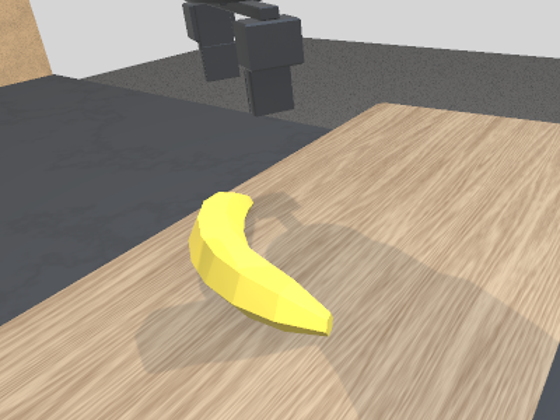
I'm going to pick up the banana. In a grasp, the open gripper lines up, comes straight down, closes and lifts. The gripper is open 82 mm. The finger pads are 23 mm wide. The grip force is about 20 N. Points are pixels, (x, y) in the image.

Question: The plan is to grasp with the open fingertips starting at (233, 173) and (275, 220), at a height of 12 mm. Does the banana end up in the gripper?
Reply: No.
